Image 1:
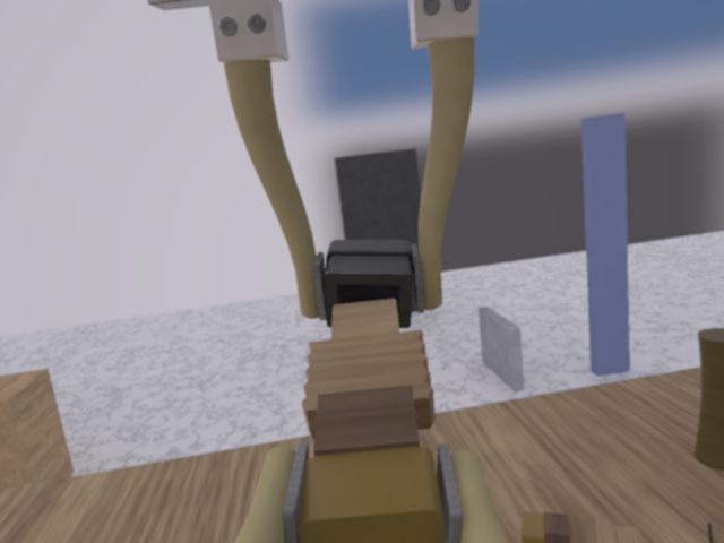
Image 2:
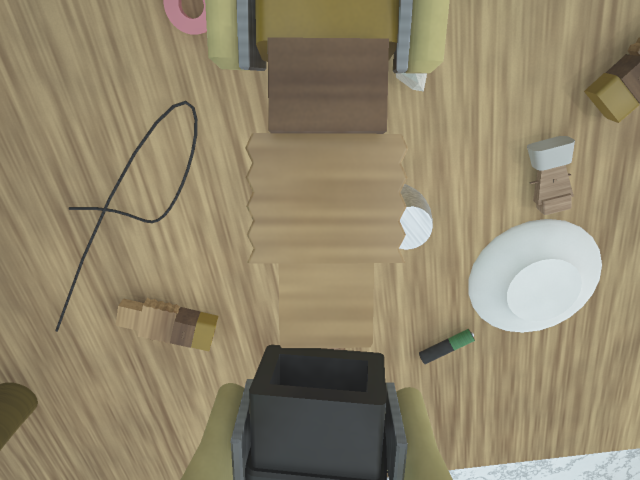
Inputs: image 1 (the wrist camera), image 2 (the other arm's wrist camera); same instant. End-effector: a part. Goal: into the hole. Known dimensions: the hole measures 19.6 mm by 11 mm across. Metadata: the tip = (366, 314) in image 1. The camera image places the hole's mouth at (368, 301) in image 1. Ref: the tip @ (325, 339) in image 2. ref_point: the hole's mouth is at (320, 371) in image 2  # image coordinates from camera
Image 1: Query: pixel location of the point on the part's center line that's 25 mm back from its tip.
(368, 371)
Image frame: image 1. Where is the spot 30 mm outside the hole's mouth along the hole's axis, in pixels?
(367, 346)
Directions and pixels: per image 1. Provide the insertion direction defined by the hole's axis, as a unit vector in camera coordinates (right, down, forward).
[0.03, -0.33, 0.94]
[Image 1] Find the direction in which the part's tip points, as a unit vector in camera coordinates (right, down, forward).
[-0.01, -0.51, 0.86]
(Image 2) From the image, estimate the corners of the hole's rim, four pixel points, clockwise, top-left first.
(279, 353), (368, 360), (367, 392), (269, 384)
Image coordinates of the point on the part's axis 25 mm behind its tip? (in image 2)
(325, 219)
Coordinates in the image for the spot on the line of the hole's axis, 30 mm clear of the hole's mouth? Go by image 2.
(324, 235)
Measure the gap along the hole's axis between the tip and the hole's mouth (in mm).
6.8
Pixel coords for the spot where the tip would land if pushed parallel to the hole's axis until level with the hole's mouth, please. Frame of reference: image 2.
(324, 368)
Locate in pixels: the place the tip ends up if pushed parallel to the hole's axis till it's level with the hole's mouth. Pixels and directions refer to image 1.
(366, 305)
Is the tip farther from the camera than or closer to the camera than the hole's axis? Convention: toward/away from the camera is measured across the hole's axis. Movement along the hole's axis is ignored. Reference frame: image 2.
Farther
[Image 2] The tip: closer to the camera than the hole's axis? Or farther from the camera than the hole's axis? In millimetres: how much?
1.4 mm farther
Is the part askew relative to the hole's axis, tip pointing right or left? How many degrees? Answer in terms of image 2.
1° right
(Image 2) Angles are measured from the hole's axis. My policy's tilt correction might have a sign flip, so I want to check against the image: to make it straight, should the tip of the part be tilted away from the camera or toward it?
The tip should be tilted away from the camera.
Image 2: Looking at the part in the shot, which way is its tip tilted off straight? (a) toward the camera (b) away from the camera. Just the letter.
a
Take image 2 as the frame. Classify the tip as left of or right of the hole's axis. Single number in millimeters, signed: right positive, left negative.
0.8
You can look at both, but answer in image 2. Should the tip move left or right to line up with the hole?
Left
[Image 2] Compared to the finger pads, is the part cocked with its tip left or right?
Right
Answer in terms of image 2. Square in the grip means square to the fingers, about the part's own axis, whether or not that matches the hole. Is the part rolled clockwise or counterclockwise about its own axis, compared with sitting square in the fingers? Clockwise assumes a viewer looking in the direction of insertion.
Counterclockwise
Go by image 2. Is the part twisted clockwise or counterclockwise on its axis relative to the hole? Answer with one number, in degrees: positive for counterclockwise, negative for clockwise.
7
